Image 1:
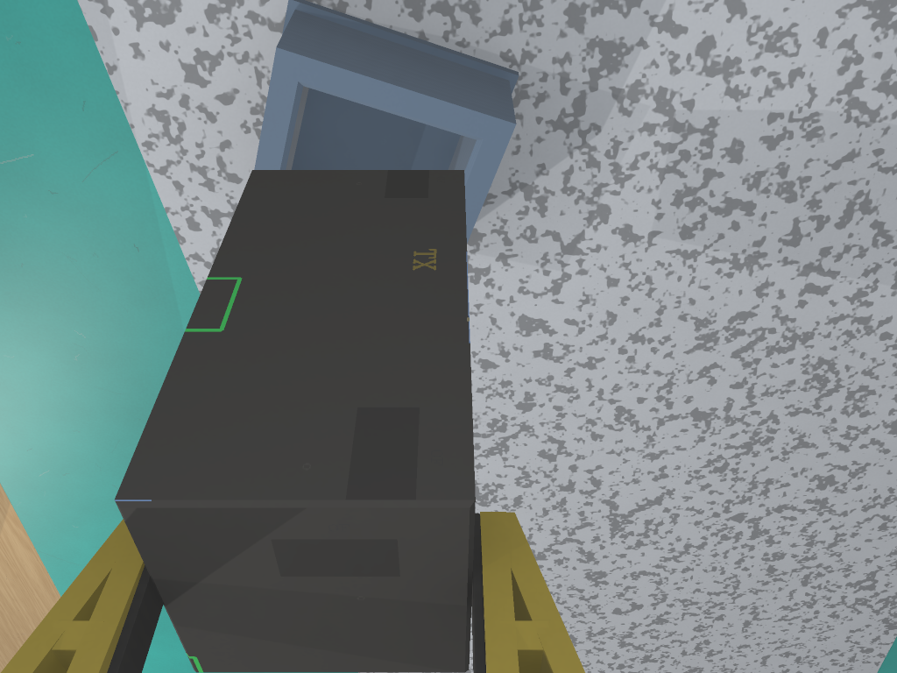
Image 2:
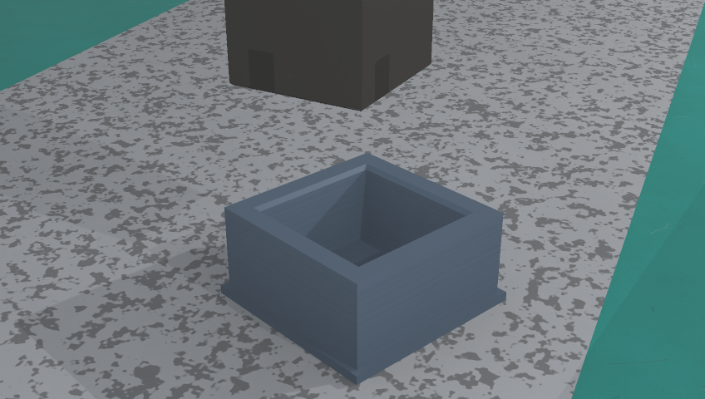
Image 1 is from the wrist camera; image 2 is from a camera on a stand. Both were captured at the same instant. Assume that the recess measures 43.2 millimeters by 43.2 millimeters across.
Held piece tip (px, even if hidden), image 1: [366, 256]
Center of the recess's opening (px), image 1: [369, 191]
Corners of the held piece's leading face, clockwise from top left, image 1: [256, 171], [460, 171], [459, 328], [285, 328]
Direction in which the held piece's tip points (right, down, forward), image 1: [0.00, -0.65, 0.76]
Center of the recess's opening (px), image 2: [362, 210]
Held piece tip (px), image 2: [332, 75]
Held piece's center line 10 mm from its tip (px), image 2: [332, 38]
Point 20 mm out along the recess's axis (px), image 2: [363, 147]
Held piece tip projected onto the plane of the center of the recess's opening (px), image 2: [334, 221]
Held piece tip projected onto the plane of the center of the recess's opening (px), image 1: [381, 154]
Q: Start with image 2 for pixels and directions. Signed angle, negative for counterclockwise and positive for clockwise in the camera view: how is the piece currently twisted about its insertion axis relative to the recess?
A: -18°
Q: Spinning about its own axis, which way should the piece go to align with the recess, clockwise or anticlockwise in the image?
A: It should go clockwise.
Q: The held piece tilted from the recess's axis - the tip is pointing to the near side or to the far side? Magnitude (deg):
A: 0 degrees
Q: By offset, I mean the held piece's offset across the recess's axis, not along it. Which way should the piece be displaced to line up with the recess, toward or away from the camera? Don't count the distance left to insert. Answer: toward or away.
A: away
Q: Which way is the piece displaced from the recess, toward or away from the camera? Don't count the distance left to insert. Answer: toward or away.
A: toward
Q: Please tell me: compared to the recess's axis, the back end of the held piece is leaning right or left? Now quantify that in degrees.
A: 0 degrees
